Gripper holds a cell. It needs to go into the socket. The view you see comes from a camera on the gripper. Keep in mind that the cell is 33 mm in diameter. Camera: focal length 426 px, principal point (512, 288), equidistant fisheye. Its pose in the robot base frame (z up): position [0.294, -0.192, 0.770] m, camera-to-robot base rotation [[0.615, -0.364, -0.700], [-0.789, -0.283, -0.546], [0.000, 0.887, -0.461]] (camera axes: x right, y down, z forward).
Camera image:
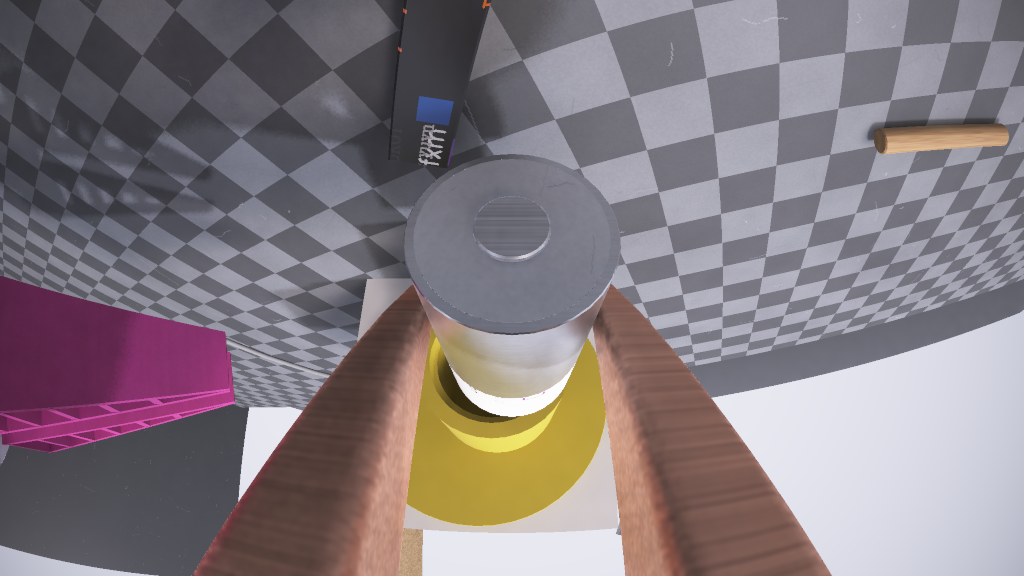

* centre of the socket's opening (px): (492, 360)
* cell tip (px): (511, 358)
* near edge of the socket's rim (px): (495, 415)
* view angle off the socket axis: 18°
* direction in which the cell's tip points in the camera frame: [0.00, 0.46, 0.89]
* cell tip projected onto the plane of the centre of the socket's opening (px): (511, 368)
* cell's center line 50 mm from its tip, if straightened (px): (511, 267)
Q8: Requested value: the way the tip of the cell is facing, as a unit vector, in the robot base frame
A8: [-0.79, -0.61, 0.00]
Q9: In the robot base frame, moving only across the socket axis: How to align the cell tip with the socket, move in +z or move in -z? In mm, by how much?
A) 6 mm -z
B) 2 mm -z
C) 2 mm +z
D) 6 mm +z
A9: B
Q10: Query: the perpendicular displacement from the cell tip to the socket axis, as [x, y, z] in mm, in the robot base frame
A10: [-3.7, 4.7, -2.5]
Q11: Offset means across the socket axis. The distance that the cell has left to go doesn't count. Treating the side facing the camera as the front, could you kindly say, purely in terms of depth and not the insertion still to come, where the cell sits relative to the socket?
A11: In front of it
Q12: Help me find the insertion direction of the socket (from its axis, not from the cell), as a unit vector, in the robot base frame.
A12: [-0.79, -0.61, 0.00]
